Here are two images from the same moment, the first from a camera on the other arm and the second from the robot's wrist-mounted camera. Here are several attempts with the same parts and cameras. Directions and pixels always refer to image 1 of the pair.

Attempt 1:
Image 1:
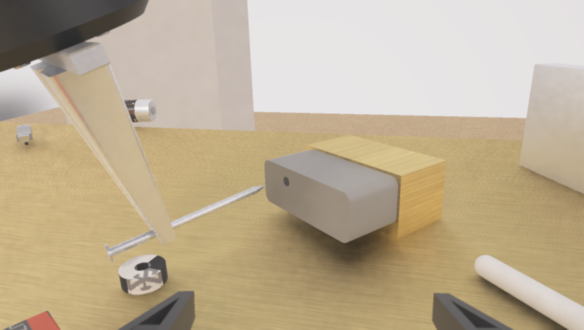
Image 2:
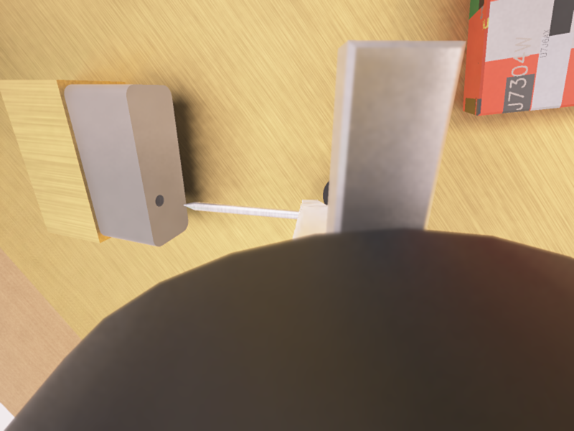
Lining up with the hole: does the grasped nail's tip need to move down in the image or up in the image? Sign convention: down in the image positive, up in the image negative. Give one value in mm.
1

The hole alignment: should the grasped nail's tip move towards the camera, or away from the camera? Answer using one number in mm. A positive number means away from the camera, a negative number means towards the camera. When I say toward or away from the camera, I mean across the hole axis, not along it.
1

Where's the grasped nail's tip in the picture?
(264, 186)

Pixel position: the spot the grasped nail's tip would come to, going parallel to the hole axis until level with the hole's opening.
(286, 179)

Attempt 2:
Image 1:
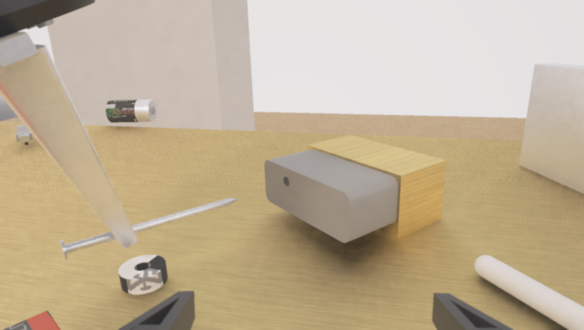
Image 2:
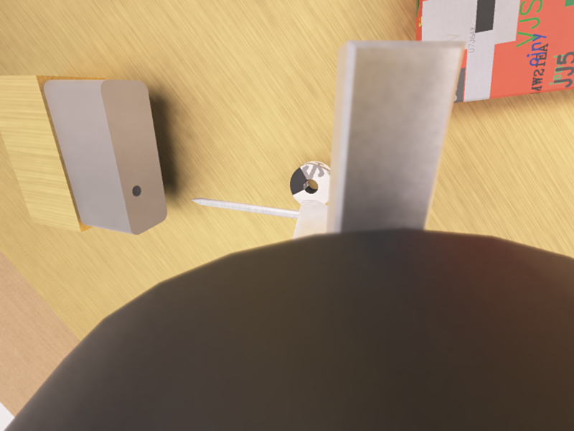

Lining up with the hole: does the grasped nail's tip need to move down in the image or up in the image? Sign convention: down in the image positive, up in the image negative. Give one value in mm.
-2

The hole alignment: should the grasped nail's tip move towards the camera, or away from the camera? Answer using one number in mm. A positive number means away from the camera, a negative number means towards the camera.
-3

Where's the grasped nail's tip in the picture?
(237, 199)

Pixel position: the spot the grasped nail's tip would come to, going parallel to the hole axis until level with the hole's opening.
(284, 185)
